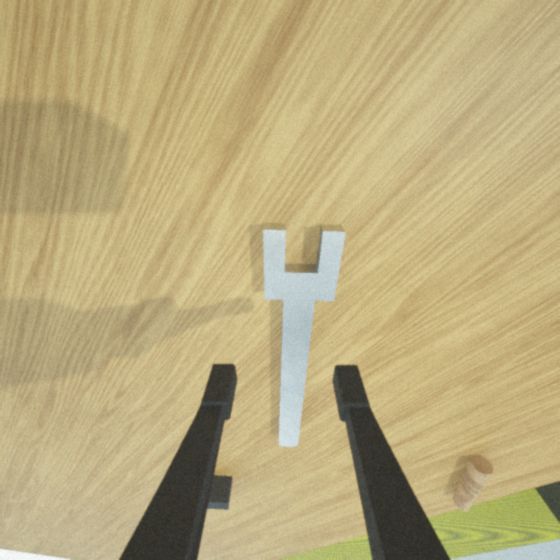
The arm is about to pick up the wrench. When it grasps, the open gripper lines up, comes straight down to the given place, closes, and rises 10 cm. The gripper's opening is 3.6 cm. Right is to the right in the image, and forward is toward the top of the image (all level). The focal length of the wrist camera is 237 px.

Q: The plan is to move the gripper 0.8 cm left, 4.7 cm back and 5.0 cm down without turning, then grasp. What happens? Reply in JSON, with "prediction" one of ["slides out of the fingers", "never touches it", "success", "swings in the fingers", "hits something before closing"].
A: {"prediction": "hits something before closing"}

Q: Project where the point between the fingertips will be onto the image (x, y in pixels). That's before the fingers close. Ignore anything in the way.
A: (272, 353)

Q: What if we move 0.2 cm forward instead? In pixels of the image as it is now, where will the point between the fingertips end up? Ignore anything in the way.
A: (284, 369)

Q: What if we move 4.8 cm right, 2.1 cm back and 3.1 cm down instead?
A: (375, 349)
